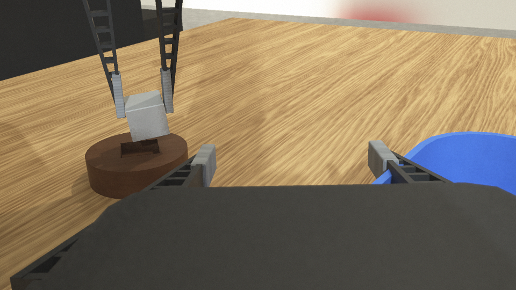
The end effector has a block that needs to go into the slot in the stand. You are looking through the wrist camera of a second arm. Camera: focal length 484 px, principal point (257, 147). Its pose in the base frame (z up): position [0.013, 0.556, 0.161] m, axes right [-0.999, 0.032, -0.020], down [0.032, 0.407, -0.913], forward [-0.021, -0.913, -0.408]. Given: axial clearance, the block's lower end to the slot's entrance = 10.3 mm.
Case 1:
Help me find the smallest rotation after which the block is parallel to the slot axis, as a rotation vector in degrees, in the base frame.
[7, -4, 0]
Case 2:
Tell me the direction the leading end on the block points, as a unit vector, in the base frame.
[-0.07, -0.13, -0.99]
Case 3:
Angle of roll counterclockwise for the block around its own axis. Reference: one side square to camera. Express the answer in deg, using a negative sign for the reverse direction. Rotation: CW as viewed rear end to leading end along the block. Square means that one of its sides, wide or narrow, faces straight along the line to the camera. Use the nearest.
1
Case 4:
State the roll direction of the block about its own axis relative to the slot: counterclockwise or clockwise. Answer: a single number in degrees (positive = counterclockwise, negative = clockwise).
3
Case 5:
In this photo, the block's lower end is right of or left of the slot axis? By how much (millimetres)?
Right, 7.2 mm
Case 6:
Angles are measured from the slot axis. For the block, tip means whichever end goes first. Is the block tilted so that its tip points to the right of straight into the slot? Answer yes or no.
yes
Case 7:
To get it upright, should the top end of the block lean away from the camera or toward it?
away
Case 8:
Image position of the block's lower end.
(149, 130)
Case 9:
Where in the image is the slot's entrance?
(139, 148)
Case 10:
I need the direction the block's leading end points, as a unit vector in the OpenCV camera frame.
[0.08, 0.85, 0.52]
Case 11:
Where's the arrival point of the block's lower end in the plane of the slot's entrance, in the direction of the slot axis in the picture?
(151, 145)
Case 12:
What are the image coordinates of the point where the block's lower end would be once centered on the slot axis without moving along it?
(137, 132)
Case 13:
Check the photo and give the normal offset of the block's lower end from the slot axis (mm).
7.3 mm
